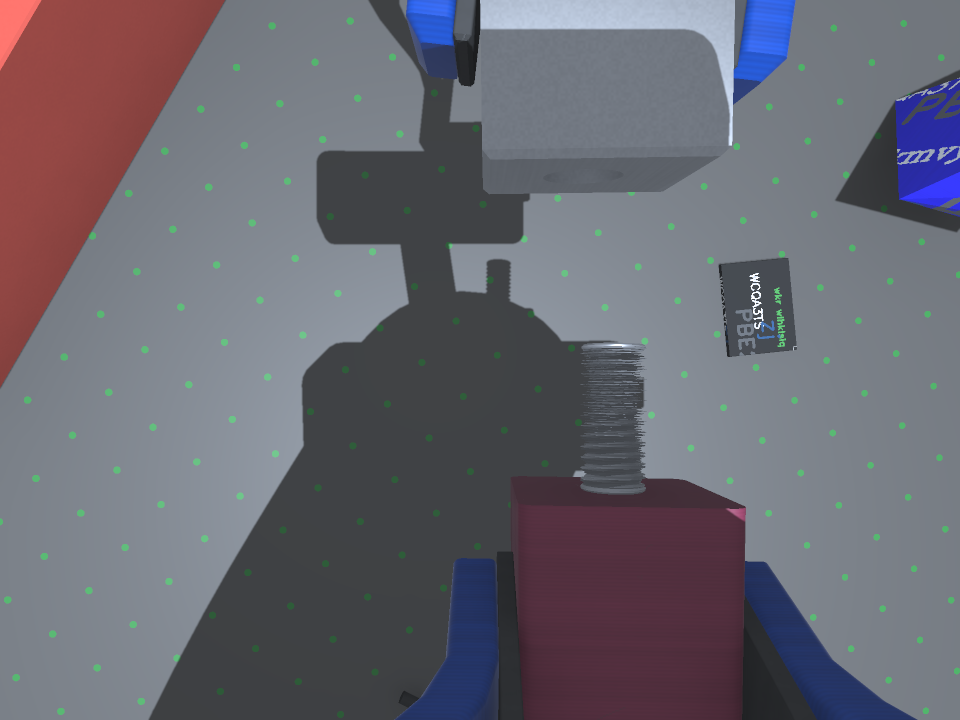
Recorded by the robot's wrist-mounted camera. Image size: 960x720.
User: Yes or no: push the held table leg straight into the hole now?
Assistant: No. Tilt the held table leg's tail end 8° further from the camera, pivoting on its tip. Shift the held table leg 0.36 cm to the left and 0.17 cm nearer to the camera. Then slide it straight in.
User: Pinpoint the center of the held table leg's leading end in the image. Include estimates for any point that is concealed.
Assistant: x=613, y=344
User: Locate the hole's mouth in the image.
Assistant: x=583, y=176
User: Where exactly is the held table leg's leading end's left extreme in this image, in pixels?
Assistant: x=581, y=344
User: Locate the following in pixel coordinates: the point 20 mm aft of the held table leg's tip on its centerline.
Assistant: x=612, y=510
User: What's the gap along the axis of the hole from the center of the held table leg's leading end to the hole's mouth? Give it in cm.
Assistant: 1.99 cm
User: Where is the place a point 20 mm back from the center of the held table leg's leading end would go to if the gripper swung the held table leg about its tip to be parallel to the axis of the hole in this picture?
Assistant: x=612, y=505
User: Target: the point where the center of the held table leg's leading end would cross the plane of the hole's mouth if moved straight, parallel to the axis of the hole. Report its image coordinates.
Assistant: x=614, y=177
